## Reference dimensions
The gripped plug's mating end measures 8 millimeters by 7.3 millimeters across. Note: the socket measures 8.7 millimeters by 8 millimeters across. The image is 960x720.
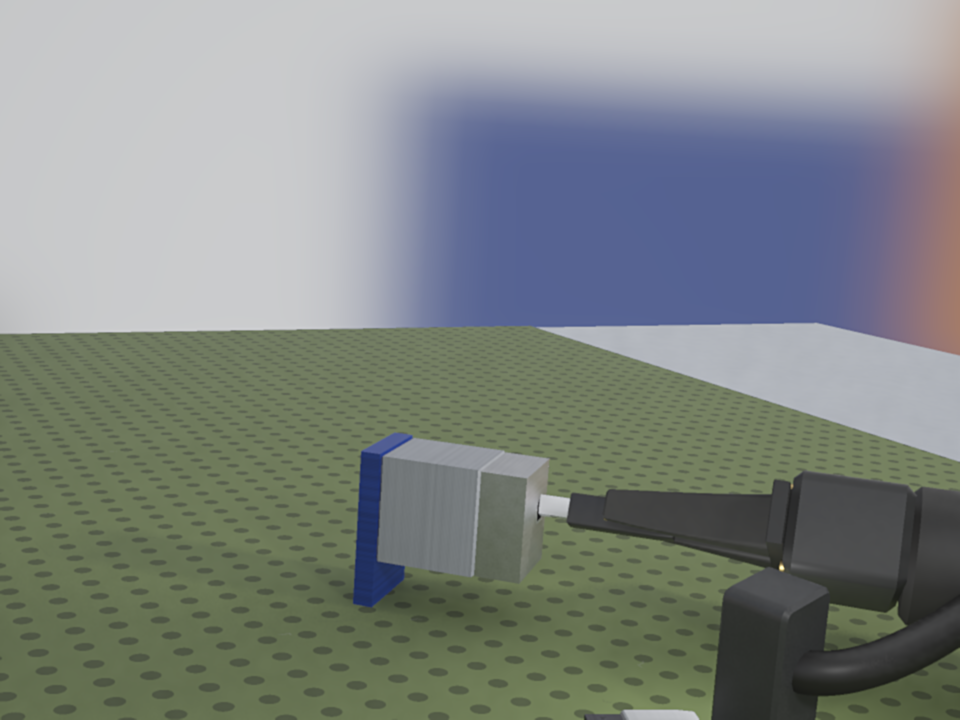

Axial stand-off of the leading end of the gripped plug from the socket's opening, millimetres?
0.3 mm
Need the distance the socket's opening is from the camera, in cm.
51.1 cm
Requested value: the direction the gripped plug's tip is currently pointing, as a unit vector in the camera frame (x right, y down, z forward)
[-0.96, -0.11, 0.26]
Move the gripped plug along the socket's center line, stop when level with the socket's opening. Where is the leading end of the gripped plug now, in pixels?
(540, 505)
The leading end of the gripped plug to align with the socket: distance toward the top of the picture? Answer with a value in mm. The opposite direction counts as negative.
-1.8
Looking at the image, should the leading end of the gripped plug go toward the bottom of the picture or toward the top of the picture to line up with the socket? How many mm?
1.8 mm down
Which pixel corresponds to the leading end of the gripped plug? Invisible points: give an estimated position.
(540, 505)
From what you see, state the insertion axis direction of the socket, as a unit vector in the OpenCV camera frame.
[-0.95, -0.12, 0.28]
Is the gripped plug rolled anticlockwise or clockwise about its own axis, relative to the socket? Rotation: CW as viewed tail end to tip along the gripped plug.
clockwise
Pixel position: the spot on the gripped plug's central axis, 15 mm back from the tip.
(577, 510)
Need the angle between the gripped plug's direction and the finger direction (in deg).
2
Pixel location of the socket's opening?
(539, 509)
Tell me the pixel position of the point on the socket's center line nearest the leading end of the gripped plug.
(540, 509)
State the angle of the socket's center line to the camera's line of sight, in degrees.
77
